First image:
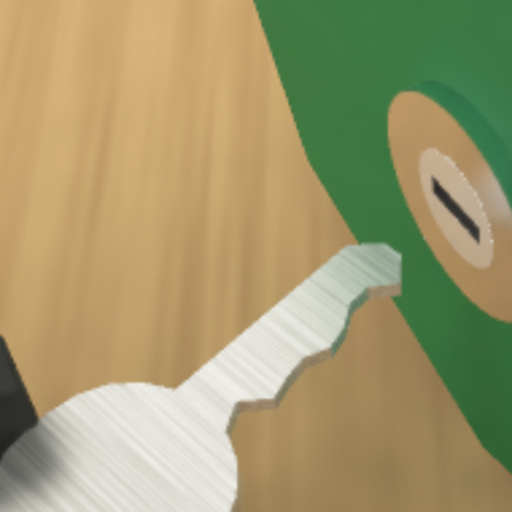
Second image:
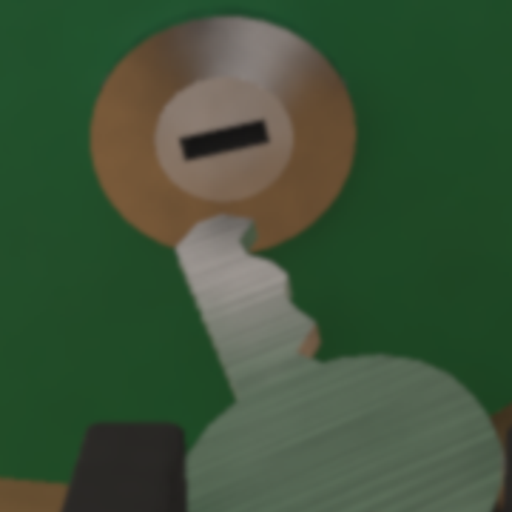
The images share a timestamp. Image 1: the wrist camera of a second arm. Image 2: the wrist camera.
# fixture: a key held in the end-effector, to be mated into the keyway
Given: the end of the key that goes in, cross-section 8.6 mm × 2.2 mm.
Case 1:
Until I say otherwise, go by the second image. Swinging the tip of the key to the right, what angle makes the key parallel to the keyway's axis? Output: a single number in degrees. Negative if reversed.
14
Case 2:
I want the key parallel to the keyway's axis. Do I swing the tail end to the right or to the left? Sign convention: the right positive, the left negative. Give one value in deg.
-14
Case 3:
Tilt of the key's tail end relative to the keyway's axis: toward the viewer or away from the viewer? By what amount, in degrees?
toward, 3°
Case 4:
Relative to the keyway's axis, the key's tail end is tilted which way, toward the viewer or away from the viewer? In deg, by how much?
toward, 3°
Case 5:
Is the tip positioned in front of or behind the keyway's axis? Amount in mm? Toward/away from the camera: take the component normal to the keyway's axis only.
behind, 6 mm
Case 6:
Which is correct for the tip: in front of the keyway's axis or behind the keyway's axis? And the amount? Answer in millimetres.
behind, 6 mm
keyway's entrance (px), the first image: (455, 209)
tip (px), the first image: (393, 255)
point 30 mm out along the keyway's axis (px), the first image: (210, 337)
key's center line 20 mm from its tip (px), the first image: (263, 368)
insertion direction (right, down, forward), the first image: [0.82, -0.45, 0.35]
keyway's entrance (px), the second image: (224, 140)
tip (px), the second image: (212, 228)
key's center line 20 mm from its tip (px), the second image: (266, 336)
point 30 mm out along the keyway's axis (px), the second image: (223, 311)
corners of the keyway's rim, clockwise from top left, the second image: (178, 137), (264, 118), (270, 142), (184, 161)
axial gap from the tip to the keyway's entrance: 7 mm
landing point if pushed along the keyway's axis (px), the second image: (212, 193)
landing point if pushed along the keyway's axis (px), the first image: (443, 228)
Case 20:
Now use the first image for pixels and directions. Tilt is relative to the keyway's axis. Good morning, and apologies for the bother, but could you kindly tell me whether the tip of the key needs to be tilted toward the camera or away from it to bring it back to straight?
Toward
